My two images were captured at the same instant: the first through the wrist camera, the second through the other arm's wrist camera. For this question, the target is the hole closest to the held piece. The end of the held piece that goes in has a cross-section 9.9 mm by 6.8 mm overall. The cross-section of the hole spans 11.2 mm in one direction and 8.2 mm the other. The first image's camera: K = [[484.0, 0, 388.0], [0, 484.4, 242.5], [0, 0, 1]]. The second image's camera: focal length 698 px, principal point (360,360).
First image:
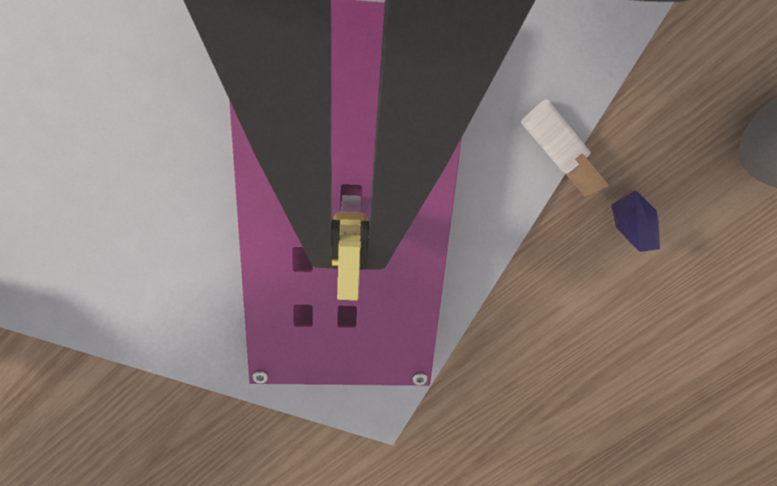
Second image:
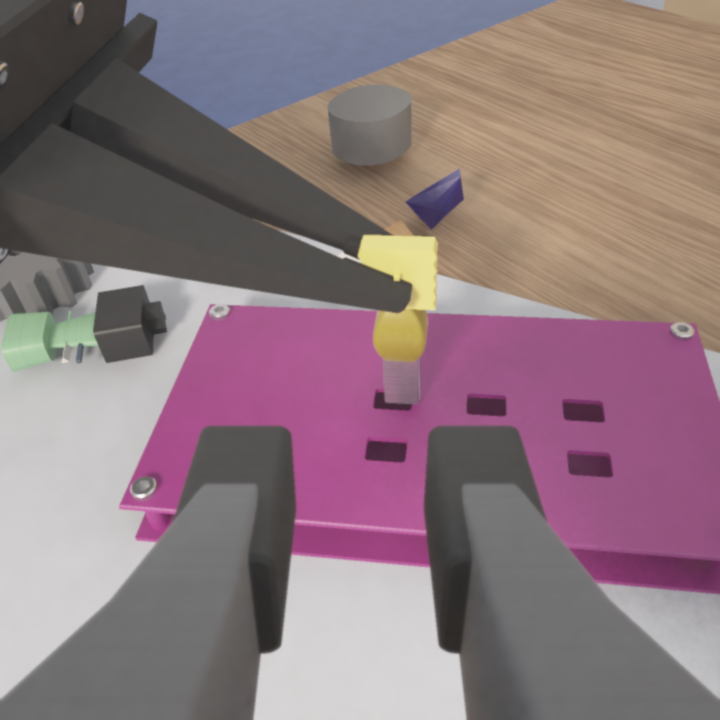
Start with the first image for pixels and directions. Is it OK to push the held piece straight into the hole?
No. Shift the held piece 2.9 mm to the near side. Then slide it straight in.
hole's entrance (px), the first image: (351,198)
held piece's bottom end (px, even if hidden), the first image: (350,207)
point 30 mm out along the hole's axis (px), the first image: (350,229)
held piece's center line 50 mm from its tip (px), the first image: (348,268)
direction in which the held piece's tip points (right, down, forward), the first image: [-0.06, -0.42, 0.90]
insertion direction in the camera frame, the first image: [-0.06, -0.42, 0.90]
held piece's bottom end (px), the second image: (402,395)
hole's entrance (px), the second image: (393,399)
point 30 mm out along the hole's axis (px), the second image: (389,322)
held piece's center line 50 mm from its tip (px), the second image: (398,253)
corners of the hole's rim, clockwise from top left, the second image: (375,388), (413,390), (411,411), (372,408)
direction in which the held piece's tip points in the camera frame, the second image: [0.06, 0.72, 0.69]
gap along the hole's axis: 1.9 mm
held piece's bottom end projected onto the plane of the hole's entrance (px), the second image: (402,399)
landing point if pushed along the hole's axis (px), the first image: (351,205)
